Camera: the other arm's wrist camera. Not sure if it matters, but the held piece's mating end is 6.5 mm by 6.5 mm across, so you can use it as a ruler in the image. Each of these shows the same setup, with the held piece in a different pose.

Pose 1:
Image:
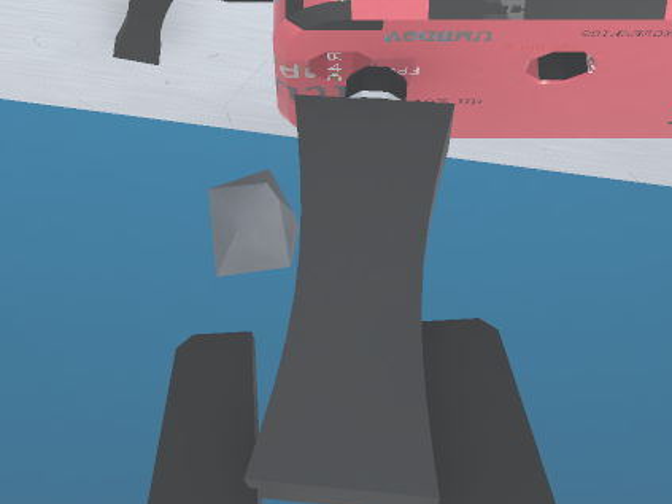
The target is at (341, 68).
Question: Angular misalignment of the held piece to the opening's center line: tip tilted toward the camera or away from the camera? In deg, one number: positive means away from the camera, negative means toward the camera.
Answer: 7
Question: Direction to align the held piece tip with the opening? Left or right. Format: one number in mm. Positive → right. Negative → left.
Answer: -4
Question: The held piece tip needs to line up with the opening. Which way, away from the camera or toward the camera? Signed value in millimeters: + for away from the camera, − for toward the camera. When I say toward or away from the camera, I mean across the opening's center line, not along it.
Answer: -2
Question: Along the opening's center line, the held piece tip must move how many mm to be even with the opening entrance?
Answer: 1 mm

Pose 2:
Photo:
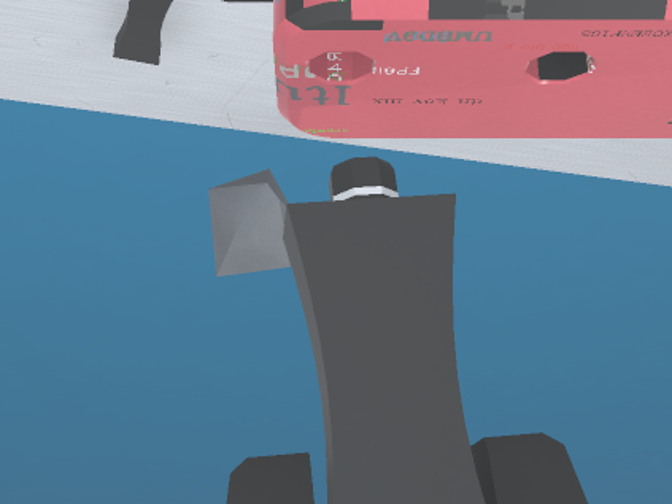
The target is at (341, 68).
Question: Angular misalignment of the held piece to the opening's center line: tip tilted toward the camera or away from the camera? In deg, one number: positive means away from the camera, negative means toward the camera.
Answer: 2
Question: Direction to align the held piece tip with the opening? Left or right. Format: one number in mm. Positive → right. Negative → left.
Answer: -2
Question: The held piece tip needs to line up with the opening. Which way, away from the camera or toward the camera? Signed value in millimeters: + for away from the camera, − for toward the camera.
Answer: 0
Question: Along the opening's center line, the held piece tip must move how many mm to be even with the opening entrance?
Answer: 12 mm

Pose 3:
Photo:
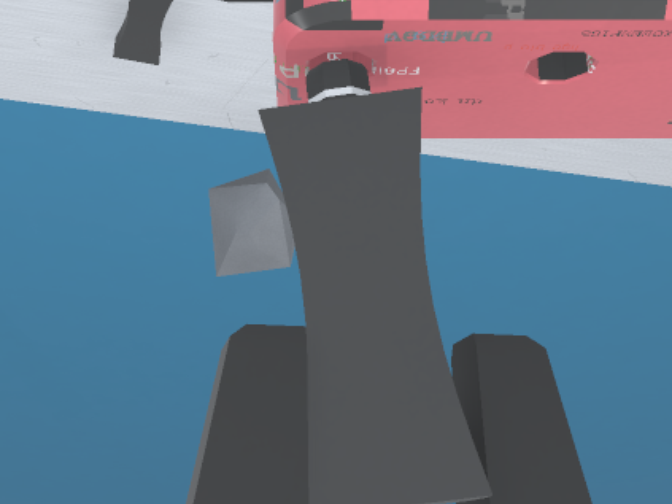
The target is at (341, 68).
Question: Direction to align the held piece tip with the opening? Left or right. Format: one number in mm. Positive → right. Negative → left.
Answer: 1
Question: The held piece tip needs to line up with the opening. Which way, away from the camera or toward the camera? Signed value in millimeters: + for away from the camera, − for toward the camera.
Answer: 1
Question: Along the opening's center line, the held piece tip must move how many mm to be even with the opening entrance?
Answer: 1 mm

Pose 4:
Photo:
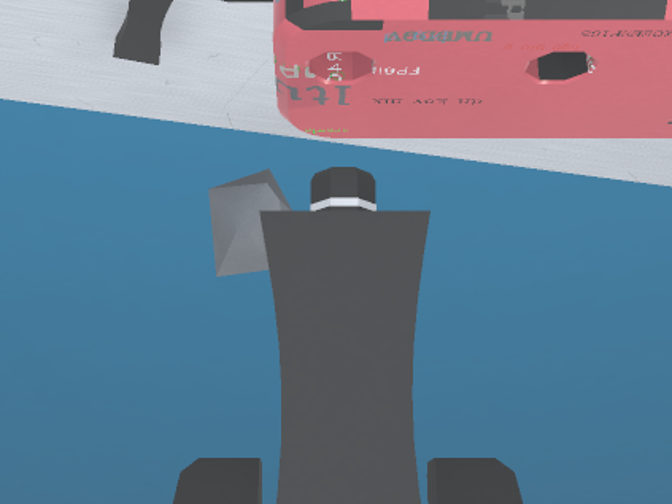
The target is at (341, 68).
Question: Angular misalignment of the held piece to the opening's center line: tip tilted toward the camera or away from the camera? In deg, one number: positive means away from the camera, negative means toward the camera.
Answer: 0
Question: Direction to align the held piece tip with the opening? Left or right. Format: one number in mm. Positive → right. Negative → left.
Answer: 0
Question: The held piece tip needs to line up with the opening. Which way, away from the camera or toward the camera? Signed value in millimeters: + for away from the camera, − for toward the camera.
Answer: 0
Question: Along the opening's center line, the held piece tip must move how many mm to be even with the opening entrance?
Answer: 13 mm

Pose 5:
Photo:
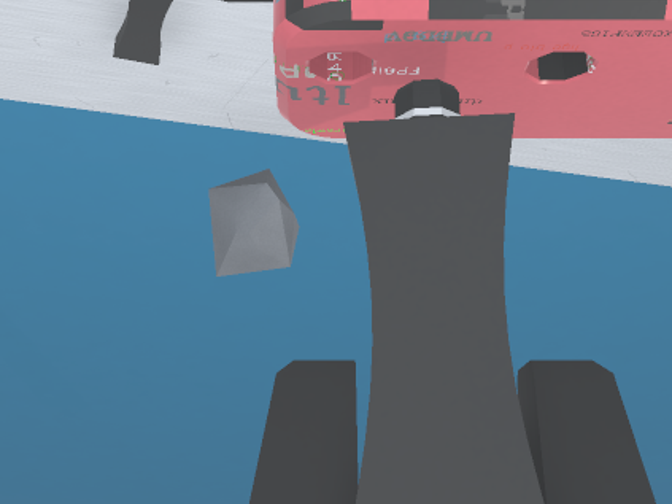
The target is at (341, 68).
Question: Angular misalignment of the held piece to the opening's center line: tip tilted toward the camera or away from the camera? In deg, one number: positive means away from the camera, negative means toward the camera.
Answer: 3
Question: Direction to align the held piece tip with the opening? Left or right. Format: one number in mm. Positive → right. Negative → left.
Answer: -9
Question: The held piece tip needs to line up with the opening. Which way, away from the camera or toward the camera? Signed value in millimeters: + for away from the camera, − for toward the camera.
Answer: 2
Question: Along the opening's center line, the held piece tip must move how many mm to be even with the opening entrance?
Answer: 4 mm

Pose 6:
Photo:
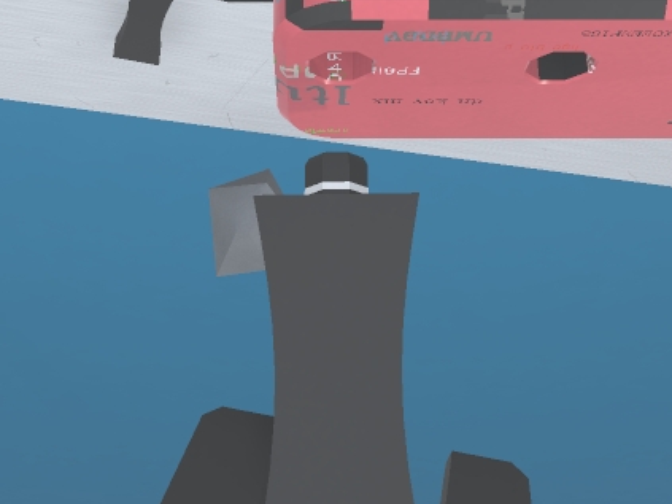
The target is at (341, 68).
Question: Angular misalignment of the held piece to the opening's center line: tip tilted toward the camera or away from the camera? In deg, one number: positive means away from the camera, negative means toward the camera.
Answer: 0
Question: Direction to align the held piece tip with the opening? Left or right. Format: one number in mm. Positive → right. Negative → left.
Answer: 1
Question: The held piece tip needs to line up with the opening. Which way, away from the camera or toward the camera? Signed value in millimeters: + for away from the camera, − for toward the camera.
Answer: -2
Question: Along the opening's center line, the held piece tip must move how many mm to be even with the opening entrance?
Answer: 10 mm

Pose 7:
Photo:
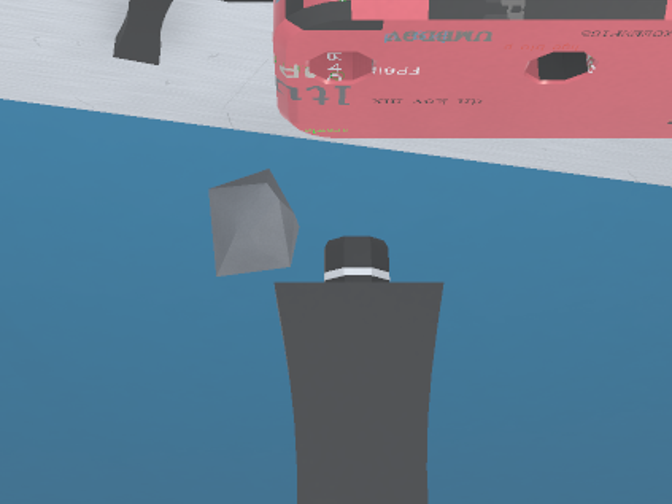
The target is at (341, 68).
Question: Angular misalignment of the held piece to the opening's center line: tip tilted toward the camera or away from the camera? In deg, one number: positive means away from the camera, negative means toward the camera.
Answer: 0
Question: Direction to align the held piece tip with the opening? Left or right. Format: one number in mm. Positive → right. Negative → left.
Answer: -1
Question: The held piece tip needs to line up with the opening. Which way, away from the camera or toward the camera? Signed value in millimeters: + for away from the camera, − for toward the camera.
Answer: -3
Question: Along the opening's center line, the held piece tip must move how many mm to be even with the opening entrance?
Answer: 19 mm

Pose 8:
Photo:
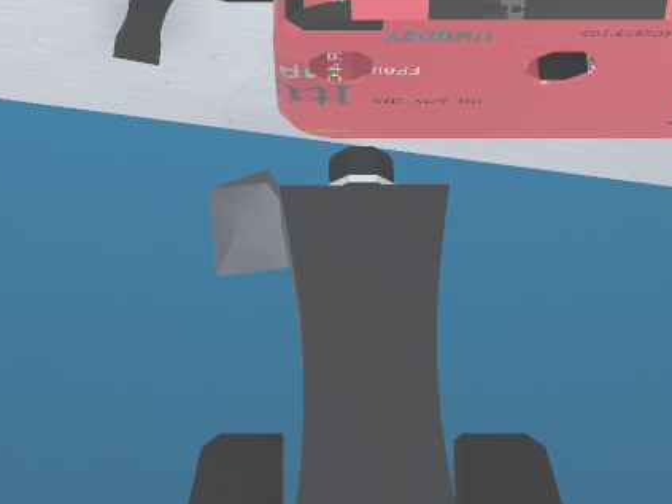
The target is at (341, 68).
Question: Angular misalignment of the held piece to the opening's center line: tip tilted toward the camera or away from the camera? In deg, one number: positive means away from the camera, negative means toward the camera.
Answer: 6
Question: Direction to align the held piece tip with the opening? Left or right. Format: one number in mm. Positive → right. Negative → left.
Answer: -2
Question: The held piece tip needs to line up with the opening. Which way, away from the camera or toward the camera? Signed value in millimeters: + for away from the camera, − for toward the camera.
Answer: 0
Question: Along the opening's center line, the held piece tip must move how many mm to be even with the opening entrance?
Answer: 11 mm
